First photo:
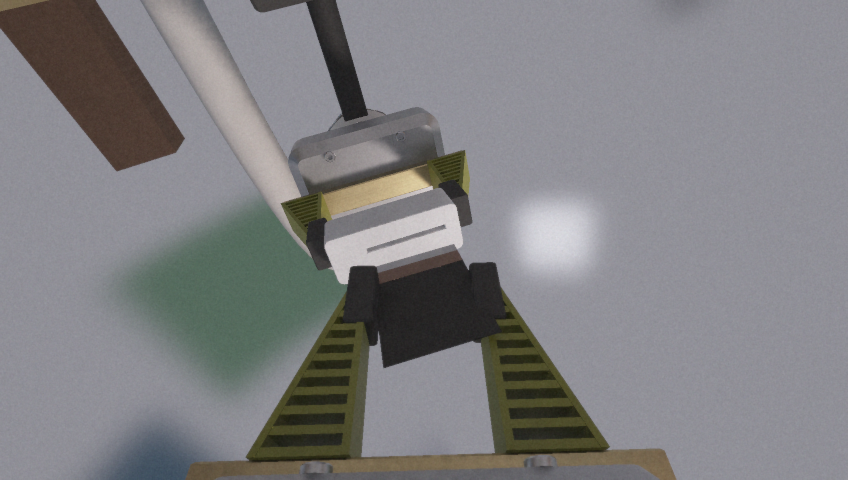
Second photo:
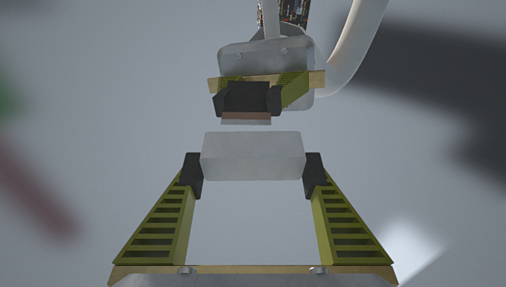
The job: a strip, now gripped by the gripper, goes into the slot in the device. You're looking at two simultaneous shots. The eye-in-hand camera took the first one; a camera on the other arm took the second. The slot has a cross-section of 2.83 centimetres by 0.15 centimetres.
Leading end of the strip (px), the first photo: (412, 256)
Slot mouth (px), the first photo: (406, 238)
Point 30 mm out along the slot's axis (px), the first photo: (426, 286)
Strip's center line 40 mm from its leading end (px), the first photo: (441, 344)
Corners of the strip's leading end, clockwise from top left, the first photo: (372, 267), (452, 244), (452, 245), (373, 268)
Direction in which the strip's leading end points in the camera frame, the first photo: [-0.19, -0.46, 0.87]
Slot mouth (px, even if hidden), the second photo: (245, 142)
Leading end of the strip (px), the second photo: (245, 124)
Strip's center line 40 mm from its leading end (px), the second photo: (248, 82)
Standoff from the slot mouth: 12.5 mm
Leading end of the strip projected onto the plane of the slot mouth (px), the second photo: (245, 142)
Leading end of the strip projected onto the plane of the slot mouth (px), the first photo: (405, 238)

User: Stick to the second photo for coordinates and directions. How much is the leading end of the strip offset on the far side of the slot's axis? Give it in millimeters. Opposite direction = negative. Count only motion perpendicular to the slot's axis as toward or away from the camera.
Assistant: 0.1

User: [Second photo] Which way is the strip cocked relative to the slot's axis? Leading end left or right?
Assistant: Left

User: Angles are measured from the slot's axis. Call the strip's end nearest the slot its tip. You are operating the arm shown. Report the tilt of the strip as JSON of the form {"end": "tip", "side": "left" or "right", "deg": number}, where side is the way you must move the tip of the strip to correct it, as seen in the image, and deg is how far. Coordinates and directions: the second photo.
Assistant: {"end": "tip", "side": "right", "deg": 2}

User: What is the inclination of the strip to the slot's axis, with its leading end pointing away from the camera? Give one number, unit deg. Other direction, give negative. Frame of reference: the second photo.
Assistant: 0

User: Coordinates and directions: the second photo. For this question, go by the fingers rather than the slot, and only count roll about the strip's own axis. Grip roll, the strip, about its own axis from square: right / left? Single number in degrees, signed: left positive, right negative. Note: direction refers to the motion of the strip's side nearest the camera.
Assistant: -11

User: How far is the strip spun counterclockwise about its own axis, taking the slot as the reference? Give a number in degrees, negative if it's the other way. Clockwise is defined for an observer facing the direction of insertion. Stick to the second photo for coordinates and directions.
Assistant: 0

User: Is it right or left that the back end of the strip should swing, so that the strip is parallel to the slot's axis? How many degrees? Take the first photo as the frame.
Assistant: Right, 2°

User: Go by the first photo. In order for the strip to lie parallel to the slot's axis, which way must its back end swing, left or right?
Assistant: Right
